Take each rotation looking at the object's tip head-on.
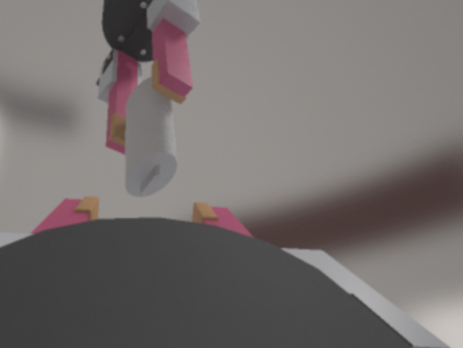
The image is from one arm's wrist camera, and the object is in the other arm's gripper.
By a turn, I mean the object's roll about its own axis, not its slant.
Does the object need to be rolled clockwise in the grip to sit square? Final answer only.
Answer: Yes
